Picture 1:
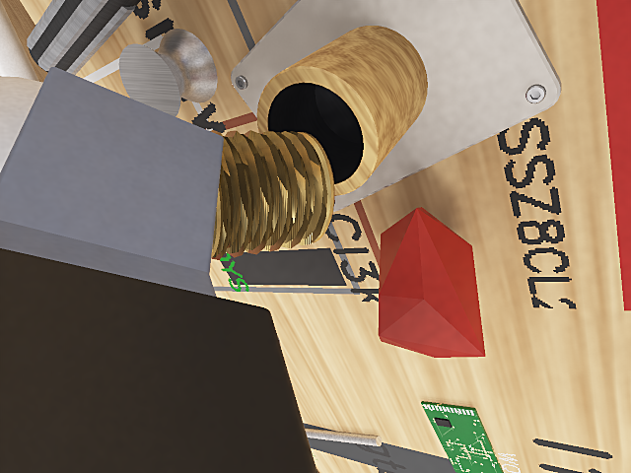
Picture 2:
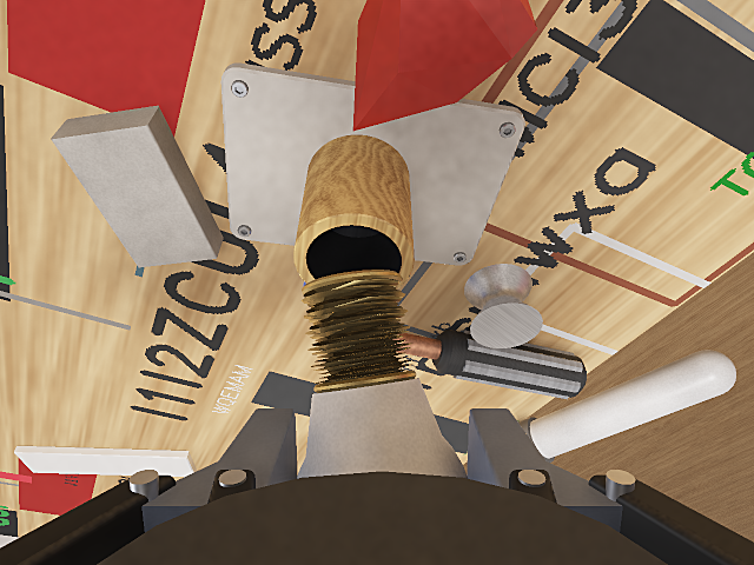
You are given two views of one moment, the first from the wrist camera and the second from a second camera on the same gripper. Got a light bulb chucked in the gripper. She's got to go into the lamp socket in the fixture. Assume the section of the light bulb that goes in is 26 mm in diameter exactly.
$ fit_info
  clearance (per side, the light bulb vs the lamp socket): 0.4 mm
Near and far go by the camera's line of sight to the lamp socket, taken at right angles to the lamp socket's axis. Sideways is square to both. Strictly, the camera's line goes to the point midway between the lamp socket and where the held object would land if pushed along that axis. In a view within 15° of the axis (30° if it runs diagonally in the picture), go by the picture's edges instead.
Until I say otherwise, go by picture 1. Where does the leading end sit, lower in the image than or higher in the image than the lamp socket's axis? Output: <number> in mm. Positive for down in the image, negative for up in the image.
7.4

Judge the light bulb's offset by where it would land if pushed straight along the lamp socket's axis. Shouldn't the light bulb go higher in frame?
Yes

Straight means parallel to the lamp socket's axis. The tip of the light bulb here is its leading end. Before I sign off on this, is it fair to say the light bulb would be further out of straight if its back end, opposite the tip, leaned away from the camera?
Yes

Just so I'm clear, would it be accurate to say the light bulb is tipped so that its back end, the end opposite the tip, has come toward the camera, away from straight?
No

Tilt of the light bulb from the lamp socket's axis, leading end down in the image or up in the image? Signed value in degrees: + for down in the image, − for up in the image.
33.4

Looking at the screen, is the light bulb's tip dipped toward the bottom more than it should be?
Yes

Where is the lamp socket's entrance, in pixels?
[313, 137]

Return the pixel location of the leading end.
[305, 188]

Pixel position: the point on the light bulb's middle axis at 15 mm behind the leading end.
[243, 193]

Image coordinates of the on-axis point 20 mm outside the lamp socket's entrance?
[270, 175]

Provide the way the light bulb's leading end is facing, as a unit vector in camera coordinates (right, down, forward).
[0.84, -0.13, 0.52]

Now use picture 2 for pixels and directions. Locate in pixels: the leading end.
[351, 281]

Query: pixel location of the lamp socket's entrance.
[354, 262]

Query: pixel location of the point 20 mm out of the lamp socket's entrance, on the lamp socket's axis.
[351, 316]

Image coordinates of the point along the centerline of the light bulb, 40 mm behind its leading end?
[374, 445]

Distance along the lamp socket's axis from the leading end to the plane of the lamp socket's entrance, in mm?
14.7 mm

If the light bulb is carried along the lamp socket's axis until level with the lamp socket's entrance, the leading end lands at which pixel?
[353, 242]

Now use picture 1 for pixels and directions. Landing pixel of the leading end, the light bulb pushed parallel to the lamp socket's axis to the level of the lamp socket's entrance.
[333, 159]

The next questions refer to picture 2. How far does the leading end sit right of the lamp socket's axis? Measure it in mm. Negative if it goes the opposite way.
-0.4

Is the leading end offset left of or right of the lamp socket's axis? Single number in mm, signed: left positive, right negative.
0.4
